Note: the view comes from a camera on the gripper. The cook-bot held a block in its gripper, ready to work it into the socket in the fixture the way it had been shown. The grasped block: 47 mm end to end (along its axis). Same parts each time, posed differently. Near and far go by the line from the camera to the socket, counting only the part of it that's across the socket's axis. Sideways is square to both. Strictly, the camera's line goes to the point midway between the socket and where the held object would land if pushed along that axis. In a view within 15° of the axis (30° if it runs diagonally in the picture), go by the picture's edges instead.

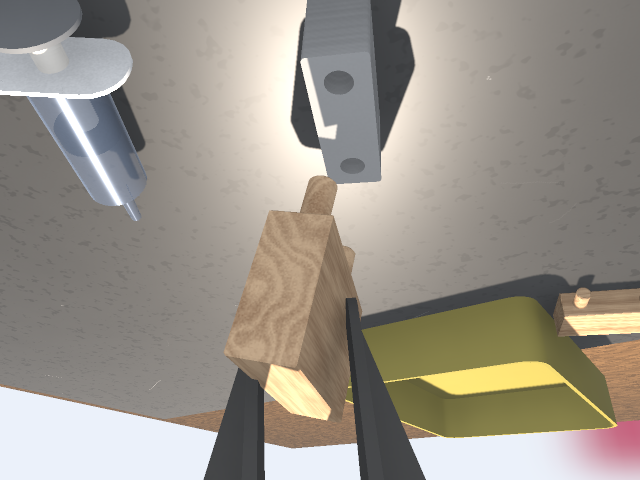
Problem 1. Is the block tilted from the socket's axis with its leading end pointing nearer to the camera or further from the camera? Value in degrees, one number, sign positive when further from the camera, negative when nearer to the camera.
-2.2
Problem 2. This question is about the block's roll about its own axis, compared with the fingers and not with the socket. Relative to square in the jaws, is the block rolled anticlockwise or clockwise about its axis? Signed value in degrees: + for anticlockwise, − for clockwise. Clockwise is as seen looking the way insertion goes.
11.9
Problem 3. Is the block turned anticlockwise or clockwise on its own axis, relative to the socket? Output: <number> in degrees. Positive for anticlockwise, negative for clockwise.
1.5
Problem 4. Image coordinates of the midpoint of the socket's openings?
(346, 128)
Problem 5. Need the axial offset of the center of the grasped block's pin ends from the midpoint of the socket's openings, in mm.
27 mm

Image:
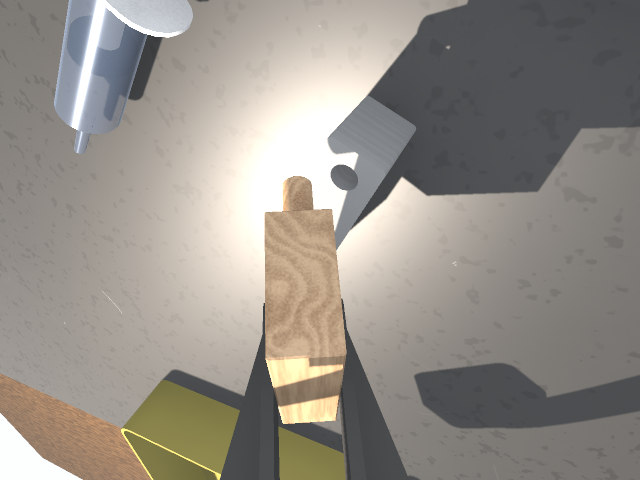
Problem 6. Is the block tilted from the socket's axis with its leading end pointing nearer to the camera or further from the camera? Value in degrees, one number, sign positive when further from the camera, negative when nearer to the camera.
-0.5
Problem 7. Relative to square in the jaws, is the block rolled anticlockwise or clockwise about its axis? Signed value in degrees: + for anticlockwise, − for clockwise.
0.0
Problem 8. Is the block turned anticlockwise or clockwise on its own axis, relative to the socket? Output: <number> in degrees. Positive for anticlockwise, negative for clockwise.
19.4
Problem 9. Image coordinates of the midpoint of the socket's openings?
(321, 217)
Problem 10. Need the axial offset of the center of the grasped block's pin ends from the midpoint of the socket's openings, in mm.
7 mm

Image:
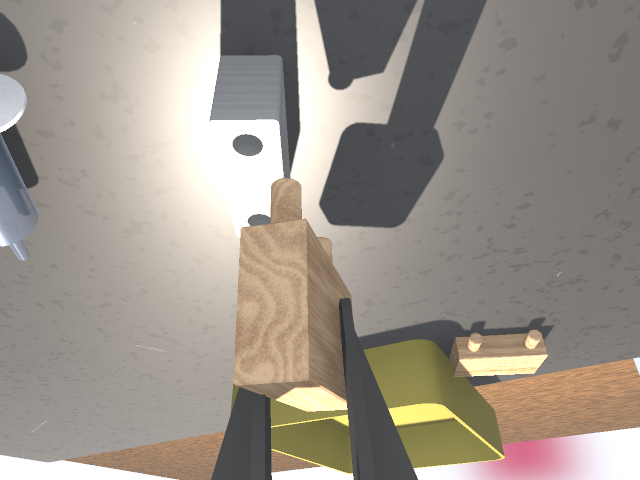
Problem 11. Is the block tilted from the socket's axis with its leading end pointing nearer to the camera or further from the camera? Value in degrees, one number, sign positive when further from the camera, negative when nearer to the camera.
-9.0
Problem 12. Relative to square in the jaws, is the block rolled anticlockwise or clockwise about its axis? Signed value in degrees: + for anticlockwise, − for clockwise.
14.7
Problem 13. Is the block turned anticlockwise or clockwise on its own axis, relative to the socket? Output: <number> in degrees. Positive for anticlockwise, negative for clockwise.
14.3
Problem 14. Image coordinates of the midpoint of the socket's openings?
(254, 187)
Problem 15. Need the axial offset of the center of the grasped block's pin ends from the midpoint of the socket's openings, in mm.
13 mm

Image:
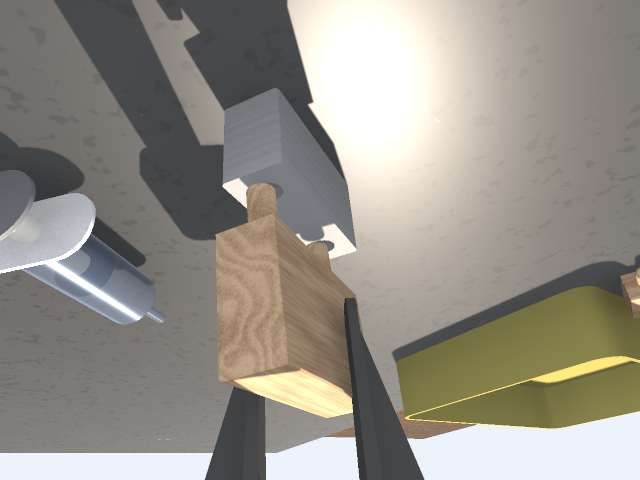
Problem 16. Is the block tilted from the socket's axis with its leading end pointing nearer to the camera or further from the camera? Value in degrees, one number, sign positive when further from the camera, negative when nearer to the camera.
0.2
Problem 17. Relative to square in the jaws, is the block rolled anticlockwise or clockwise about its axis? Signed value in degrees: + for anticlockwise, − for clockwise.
24.1
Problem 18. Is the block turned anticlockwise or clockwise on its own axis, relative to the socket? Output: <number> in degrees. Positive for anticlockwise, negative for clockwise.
-1.5
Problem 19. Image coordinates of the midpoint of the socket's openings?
(297, 221)
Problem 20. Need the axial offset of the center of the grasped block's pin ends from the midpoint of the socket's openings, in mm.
3 mm

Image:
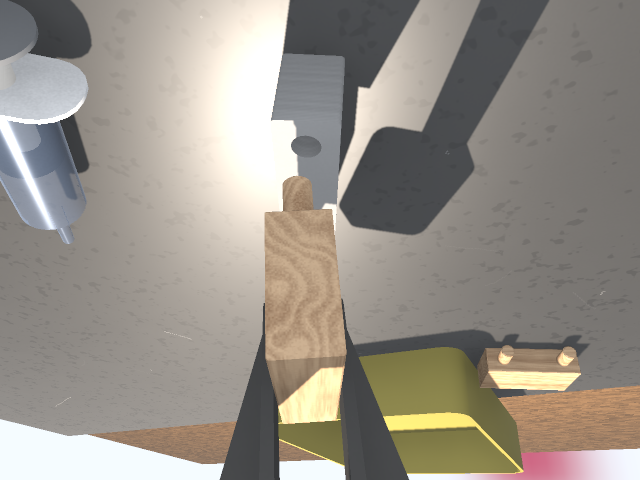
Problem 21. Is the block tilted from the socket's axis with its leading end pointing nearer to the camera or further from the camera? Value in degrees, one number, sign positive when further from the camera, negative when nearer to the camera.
0.0
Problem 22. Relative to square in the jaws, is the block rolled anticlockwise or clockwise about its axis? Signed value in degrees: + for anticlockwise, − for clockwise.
0.0
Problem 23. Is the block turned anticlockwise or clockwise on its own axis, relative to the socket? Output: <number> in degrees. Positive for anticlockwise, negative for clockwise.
0.0
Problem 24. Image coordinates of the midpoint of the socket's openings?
(307, 188)
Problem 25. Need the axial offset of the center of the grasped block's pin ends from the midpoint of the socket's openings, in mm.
11 mm

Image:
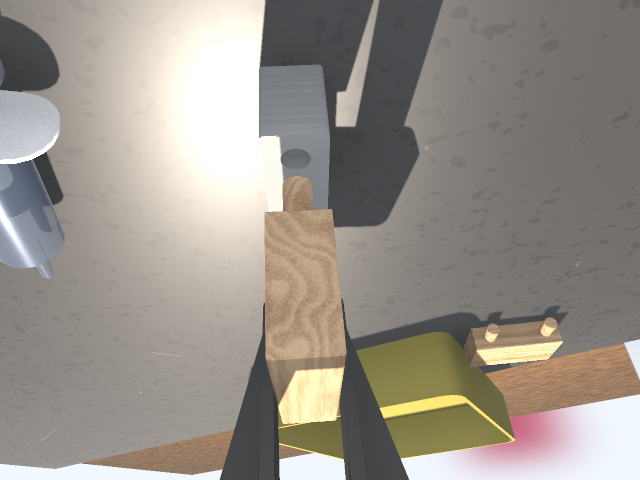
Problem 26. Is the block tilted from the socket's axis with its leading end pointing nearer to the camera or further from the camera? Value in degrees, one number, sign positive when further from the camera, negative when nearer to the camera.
0.0
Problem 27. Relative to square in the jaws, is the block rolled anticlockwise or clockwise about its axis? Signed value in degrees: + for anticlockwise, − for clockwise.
0.0
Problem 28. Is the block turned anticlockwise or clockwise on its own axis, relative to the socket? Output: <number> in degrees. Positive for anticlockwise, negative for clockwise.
0.0
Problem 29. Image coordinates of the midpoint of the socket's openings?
(297, 199)
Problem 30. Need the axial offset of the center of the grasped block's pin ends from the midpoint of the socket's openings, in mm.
8 mm

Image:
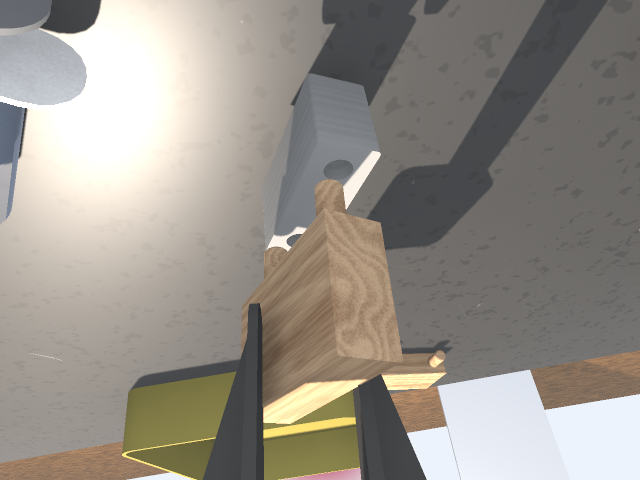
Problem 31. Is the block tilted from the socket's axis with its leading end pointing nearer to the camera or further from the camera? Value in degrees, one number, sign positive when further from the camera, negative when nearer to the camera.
-0.7
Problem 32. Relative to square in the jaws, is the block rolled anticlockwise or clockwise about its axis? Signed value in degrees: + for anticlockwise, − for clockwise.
-27.1
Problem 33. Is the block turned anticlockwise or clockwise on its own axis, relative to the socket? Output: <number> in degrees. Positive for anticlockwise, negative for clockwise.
-7.2
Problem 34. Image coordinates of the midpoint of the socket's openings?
(316, 208)
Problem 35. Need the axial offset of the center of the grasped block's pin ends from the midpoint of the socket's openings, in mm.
6 mm

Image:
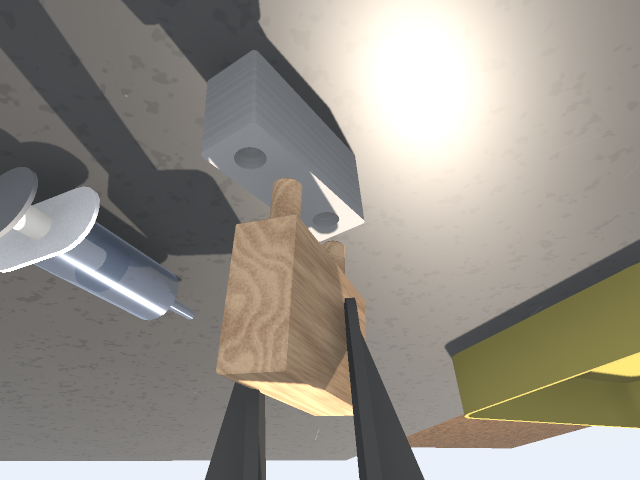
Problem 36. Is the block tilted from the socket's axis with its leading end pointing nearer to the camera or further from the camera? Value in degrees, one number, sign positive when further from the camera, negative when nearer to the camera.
-4.7
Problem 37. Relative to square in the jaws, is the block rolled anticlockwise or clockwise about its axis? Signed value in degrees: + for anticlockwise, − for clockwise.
21.4
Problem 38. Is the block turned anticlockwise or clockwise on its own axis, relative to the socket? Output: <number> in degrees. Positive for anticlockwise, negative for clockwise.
-13.2
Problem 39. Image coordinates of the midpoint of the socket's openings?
(291, 192)
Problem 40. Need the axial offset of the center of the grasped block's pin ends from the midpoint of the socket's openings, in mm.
5 mm
